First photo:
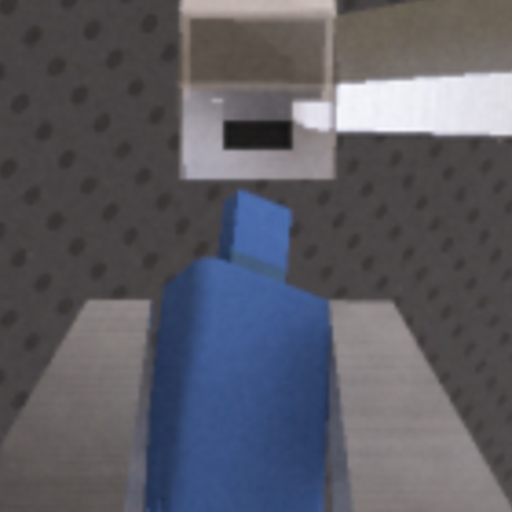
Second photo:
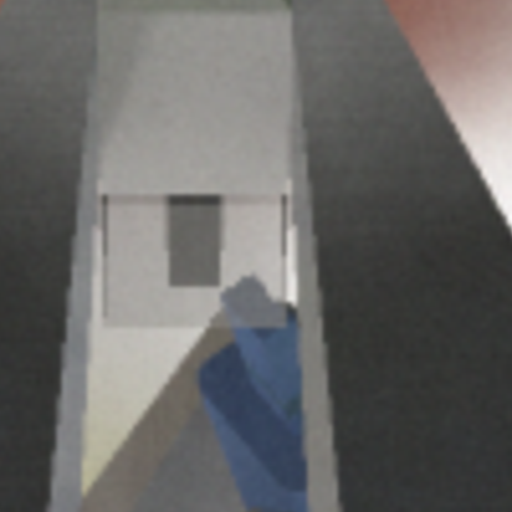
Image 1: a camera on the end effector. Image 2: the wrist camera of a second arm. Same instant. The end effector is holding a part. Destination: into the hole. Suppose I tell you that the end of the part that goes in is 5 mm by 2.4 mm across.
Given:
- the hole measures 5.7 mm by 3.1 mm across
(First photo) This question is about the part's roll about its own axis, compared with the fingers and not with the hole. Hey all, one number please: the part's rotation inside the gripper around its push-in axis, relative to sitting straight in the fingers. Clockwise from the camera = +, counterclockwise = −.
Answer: 31°
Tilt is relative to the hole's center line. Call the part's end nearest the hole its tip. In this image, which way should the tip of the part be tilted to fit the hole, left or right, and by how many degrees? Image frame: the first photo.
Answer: Left, 4 degrees
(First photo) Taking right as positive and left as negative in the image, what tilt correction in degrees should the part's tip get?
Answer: -4°
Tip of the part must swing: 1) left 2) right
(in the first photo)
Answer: 1
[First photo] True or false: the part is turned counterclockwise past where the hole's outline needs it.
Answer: False
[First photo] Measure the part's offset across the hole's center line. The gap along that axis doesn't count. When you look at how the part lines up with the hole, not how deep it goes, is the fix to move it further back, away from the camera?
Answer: No
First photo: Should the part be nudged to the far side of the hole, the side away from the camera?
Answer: No
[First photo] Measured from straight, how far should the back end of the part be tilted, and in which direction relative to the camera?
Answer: 14°, toward the camera
